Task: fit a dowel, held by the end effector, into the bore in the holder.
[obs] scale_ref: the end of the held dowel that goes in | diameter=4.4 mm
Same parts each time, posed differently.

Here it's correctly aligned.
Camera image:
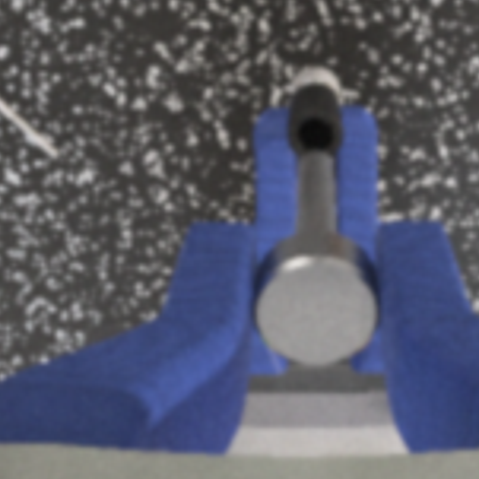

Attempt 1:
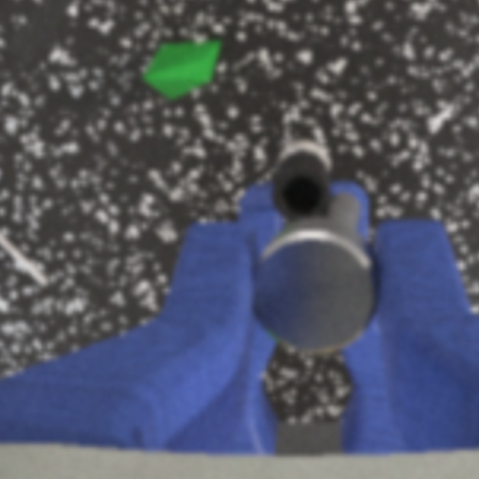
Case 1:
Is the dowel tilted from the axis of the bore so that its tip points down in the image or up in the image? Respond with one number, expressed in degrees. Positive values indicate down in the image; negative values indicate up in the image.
1

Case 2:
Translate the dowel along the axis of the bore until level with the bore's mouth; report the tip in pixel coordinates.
(341, 200)

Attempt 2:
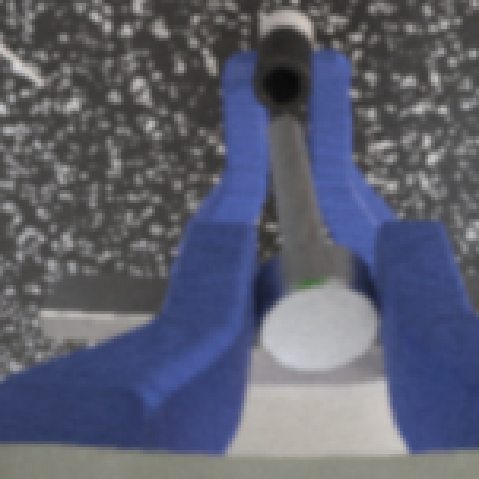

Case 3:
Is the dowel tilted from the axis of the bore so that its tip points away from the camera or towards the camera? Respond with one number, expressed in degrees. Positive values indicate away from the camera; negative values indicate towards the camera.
-5

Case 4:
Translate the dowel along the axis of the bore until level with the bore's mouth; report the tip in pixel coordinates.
(286, 107)

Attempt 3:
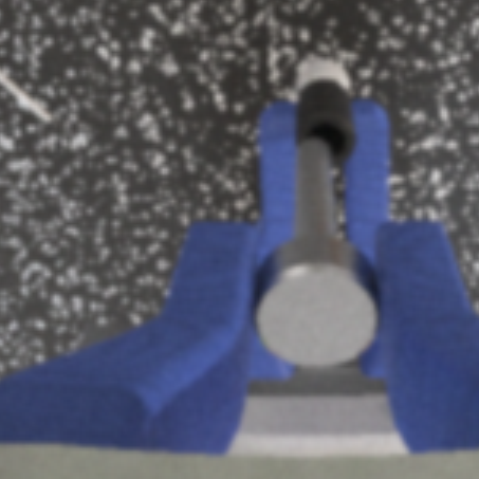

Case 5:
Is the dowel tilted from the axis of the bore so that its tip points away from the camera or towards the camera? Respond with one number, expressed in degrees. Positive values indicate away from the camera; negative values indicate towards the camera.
0

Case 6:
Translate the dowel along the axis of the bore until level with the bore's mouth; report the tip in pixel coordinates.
(313, 141)

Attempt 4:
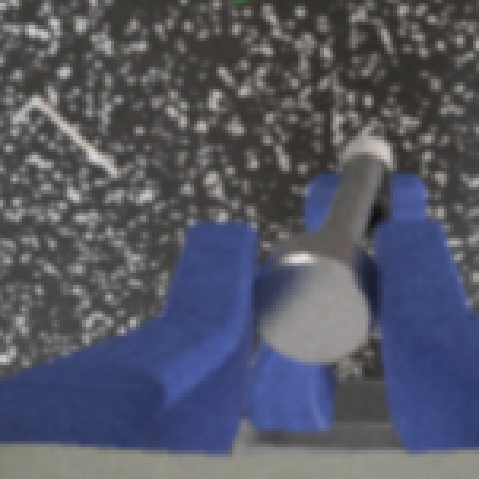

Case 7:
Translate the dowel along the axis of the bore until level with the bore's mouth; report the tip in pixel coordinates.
(367, 143)

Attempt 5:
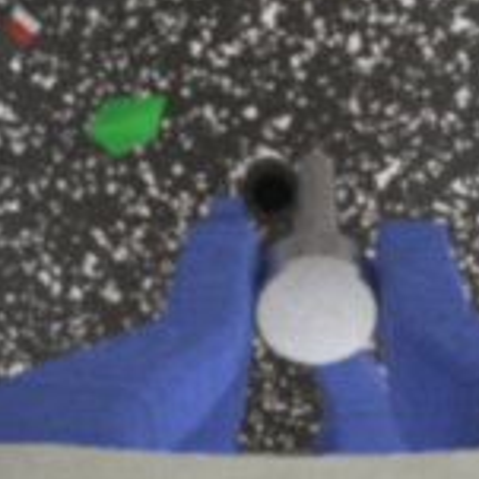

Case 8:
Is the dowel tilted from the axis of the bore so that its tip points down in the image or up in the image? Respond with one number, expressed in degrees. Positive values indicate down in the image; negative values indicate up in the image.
-17

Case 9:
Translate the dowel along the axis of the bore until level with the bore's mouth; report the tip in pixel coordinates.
(314, 166)
